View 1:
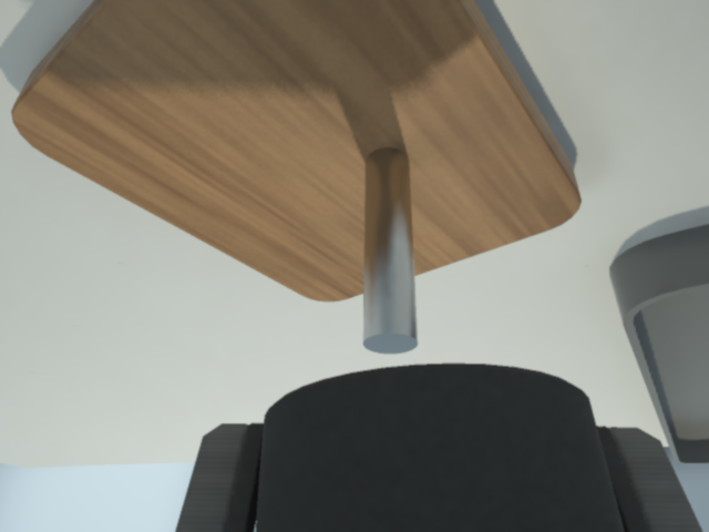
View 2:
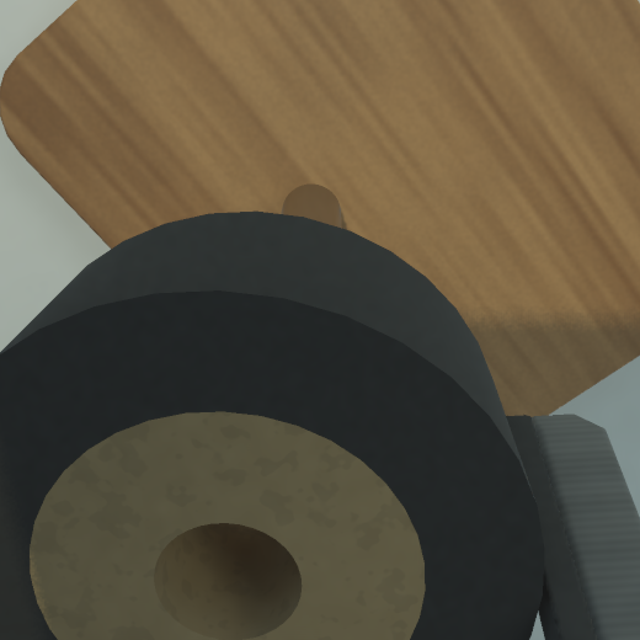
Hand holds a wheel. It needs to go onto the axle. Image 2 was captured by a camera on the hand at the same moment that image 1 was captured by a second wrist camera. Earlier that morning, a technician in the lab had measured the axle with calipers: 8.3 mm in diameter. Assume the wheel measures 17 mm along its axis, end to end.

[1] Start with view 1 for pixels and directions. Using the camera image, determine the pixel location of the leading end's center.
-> (421, 415)

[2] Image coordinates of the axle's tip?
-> (390, 344)

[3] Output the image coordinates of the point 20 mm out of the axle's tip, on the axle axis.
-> (392, 488)

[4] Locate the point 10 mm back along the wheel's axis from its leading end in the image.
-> (429, 501)

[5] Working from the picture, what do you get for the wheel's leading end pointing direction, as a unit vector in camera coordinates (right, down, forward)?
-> [-0.02, -0.85, 0.52]

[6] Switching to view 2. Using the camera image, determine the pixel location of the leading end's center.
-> (260, 438)

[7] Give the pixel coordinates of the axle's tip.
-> (304, 313)

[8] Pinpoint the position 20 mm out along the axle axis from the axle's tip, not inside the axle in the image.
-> (296, 424)

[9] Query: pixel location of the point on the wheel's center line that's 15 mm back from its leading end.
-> (232, 564)

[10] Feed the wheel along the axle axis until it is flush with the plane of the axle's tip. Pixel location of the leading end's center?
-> (270, 371)

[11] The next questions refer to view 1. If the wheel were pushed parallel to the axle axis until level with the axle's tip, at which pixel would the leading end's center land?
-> (417, 327)

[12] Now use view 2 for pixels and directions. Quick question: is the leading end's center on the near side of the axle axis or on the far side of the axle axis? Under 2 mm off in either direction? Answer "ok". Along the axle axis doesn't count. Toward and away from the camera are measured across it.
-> Far side

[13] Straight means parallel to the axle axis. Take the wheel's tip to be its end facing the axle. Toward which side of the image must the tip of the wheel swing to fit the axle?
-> Left

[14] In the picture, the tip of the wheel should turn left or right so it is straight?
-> left

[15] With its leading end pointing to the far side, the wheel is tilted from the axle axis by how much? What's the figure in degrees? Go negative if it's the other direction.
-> 0

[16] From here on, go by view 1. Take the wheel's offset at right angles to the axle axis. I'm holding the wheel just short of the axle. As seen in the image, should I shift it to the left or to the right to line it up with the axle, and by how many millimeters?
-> To the left, 4.0 mm
